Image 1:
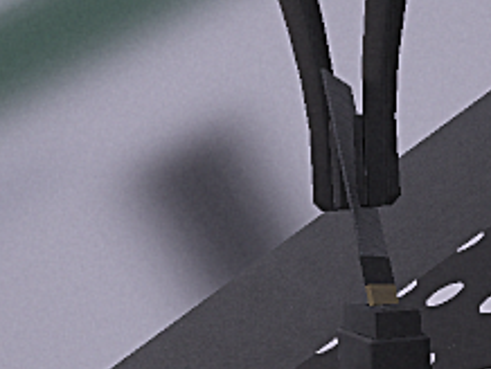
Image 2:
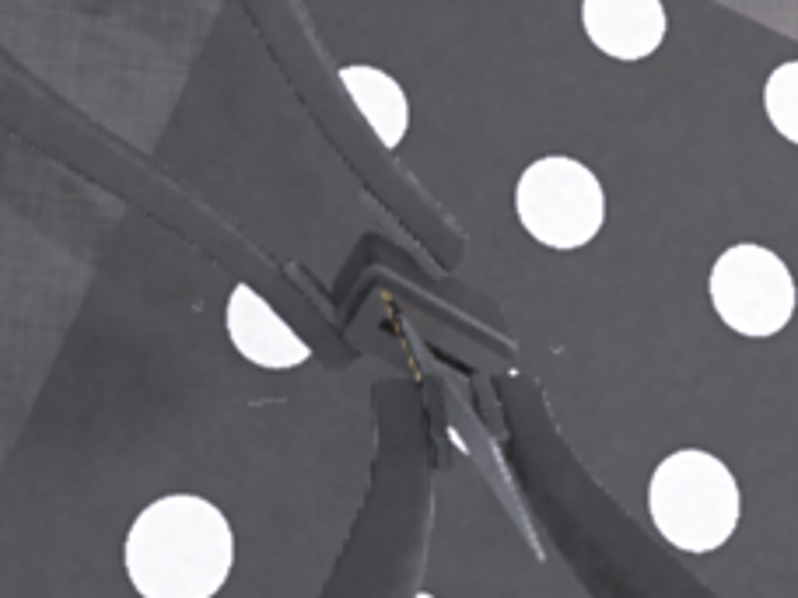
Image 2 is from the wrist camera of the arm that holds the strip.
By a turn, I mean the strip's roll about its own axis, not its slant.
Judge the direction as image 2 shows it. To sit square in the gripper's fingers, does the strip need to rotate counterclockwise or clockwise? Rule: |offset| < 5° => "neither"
clockwise
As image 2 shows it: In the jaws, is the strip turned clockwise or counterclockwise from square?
counterclockwise
